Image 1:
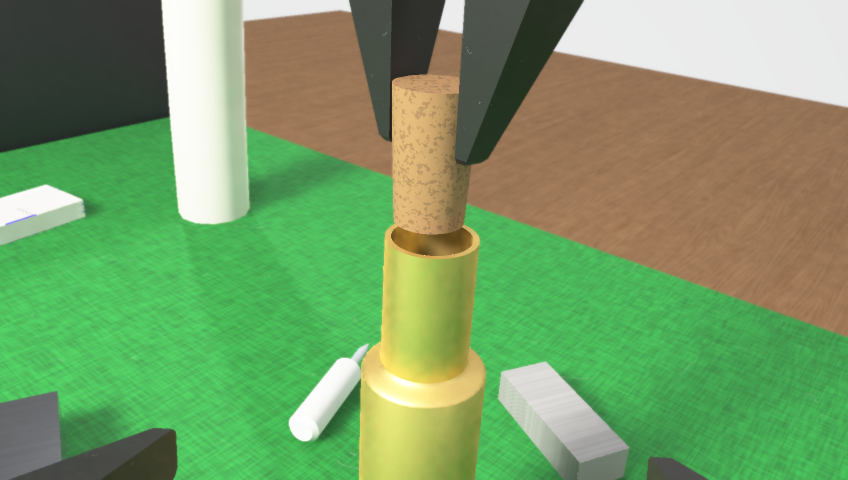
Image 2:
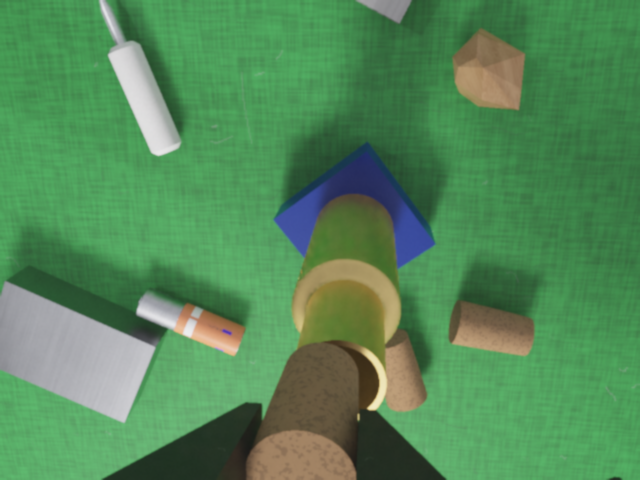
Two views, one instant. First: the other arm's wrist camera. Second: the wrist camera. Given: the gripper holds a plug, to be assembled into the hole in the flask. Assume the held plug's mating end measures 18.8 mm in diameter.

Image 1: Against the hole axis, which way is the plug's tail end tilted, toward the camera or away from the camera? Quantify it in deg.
away, 2°
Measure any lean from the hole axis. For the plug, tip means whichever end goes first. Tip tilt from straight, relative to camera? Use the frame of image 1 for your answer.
2° toward the camera.
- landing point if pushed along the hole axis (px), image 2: [322, 370]
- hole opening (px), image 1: [432, 237]
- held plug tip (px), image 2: [321, 375]
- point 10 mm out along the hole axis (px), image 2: [335, 408]
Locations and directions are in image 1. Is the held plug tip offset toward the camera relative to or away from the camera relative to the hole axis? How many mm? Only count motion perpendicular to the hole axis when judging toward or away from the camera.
away, 5 mm
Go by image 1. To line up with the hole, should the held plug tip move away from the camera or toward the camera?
toward
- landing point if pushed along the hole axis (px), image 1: [428, 228]
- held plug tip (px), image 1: [428, 220]
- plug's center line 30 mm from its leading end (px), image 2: [303, 465]
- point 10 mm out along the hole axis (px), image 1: [434, 198]
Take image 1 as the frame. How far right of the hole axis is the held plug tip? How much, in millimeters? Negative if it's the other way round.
-1
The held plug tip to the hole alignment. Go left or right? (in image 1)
right
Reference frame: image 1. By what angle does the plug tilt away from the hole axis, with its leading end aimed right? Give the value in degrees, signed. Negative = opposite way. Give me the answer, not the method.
0
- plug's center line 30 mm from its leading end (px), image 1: [435, 98]
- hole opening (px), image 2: [338, 382]
